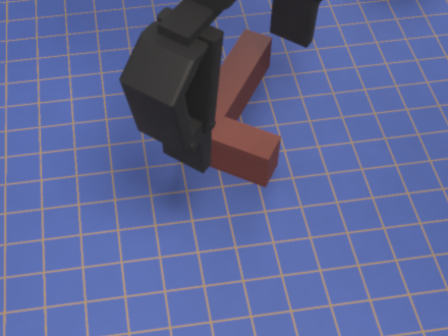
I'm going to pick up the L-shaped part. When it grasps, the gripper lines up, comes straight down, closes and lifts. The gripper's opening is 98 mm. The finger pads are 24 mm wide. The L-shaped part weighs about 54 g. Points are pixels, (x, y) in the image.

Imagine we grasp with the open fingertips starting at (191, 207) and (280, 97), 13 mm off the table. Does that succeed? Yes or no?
Yes
